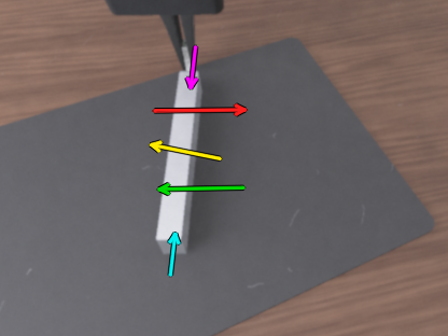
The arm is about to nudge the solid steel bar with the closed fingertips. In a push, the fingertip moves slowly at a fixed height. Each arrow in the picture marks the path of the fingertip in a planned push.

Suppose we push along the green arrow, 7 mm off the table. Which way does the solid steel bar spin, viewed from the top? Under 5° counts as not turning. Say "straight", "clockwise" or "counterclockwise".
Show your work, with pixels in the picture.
The push goes from [243, 187] to [159, 189].
In the picture, it goes mostly left.
The center of mass is at [182, 153]. Projected to the push's height, it's at [183, 157].
The push's line passes below the center of mass.
Pushing left, below the center of mass, turns it clockwise.
Answer: clockwise
